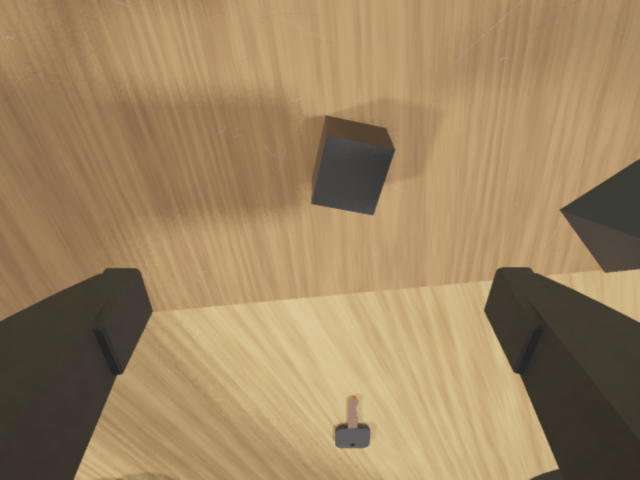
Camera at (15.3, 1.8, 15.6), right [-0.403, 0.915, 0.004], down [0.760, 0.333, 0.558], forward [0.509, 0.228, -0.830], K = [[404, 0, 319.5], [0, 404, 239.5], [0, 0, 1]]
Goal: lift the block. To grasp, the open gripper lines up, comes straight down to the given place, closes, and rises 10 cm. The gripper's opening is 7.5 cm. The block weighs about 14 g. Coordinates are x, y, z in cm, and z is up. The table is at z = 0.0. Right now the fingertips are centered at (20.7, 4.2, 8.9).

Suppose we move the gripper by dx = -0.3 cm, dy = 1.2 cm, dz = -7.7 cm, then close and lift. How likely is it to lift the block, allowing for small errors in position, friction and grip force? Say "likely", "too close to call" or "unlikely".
likely
